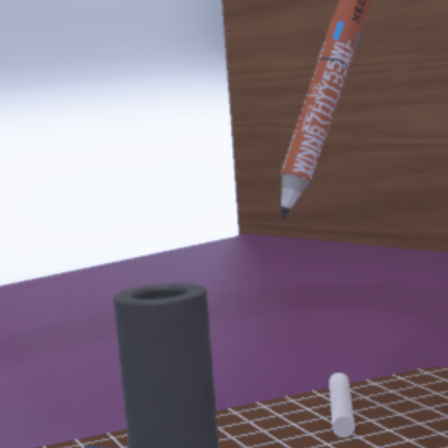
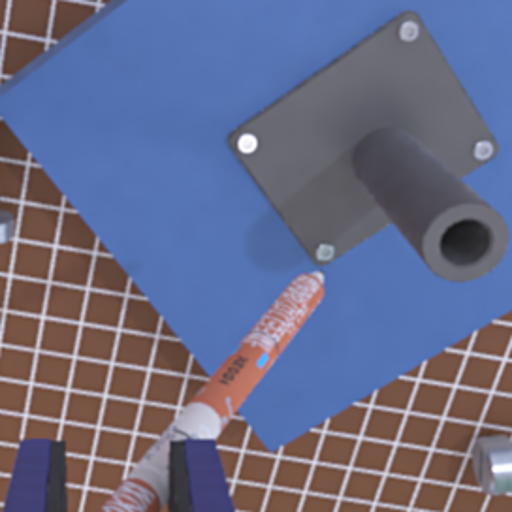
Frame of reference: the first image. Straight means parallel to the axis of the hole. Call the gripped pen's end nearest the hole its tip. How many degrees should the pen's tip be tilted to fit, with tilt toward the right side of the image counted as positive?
22.4°

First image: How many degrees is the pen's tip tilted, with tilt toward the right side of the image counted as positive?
-22.4°

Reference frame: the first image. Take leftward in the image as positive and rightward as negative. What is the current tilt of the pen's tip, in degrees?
22.4°

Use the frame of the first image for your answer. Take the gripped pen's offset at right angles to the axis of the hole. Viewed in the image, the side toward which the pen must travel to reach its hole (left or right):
Left

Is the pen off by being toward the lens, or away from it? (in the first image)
Away from the lens, 24.0 mm.

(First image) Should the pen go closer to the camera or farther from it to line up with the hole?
Closer

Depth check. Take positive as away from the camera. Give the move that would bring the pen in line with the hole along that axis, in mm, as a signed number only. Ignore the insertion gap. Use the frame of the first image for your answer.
-24.0

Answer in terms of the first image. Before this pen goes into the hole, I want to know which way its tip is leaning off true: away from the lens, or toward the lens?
Toward the lens

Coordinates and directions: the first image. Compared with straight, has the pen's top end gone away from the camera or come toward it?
Away
